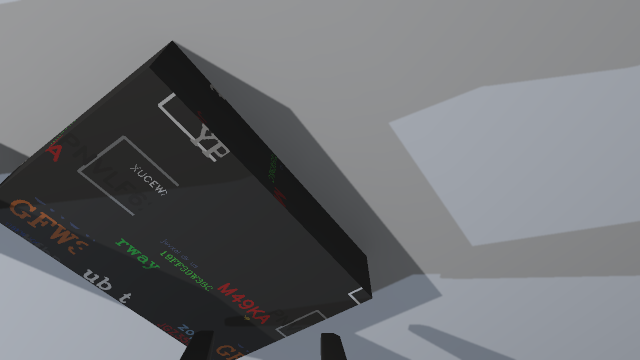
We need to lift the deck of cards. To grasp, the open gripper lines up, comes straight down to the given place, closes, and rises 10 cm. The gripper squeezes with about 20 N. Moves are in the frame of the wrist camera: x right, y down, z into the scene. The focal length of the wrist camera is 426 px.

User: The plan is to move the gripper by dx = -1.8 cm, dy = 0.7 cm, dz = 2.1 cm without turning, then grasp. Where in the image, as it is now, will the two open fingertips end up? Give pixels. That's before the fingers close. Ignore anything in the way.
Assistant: [179, 332] and [272, 334]

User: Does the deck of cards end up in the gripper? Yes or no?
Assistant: No
